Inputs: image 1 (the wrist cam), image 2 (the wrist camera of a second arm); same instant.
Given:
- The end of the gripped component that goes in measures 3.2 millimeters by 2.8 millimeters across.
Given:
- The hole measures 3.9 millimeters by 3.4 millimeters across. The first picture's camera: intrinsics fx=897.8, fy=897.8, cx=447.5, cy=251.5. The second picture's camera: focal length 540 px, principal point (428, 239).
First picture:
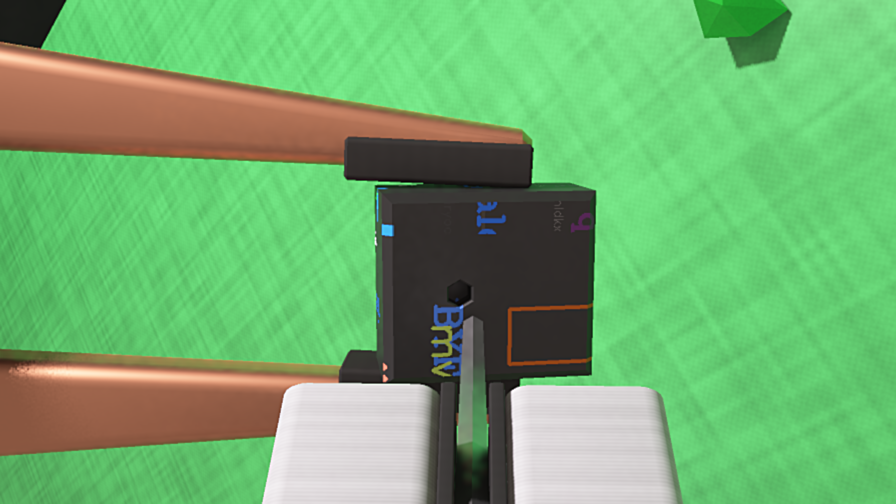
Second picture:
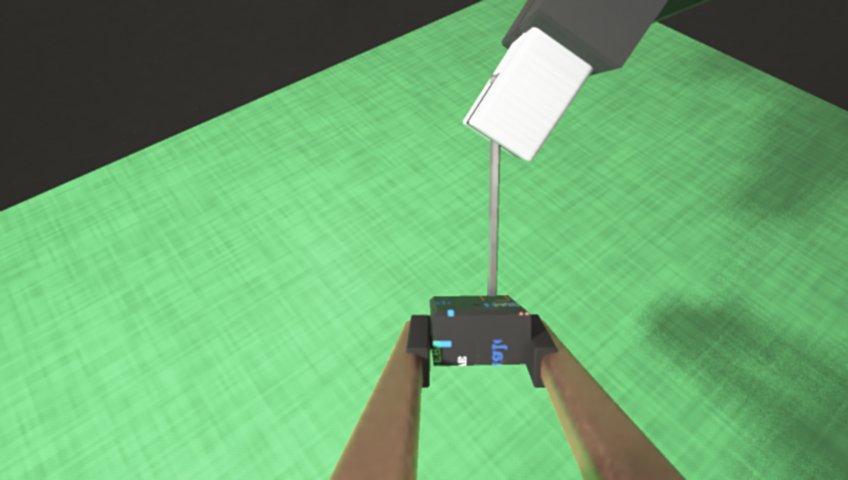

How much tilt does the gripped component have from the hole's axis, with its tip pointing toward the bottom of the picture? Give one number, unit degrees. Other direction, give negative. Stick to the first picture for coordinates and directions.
0
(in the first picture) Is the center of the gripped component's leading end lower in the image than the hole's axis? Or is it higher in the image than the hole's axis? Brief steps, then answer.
Tip at (473, 326), hole at (460, 294)
Gap along the axis ≈ 2.6 mm
Pushed straight in, it lands at (470, 322)
Its miss has a component of 28.5 px toward the bottom of the picture
Scale that way ≈ 6.7 px/mm
Offset = 28.5 / 6.7 = 4.3 mm
=> lower
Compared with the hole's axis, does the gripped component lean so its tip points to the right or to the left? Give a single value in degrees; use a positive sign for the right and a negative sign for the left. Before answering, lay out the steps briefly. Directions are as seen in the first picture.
Tip at (473, 326)
50 mm back along its center line: (472, 464)
If it were straight, that would be at (572, 460)
The difference has a component of 97.8 px to the left
At about 11.02 px/mm, that's 97.8 / 11.02 = 8.9 mm
Its rear end leans asin(8.9 / 50) = 10° that way, so its tip points to the right
=> 10
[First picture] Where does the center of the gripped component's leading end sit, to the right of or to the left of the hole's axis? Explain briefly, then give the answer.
Tip at (473, 326), hole at (460, 294)
Gap along the axis ≈ 2.6 mm
Pushed straight in, it lands at (470, 322)
Its miss has a component of 9.8 px to the right
Scale that way ≈ 6.77 px/mm
Offset = 9.8 / 6.77 = 1.4 mm
=> right
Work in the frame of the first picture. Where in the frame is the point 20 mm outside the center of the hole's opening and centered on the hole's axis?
(486, 327)
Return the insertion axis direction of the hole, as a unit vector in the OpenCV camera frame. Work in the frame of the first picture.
[-0.15, -0.16, 0.98]
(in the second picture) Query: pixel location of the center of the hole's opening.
(479, 304)
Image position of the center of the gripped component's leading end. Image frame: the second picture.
(492, 295)
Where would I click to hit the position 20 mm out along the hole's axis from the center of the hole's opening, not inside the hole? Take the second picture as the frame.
(478, 239)
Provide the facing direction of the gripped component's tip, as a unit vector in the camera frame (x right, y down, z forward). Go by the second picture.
[0.01, 0.98, 0.22]
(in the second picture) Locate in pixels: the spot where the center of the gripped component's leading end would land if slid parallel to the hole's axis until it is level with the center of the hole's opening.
(492, 303)
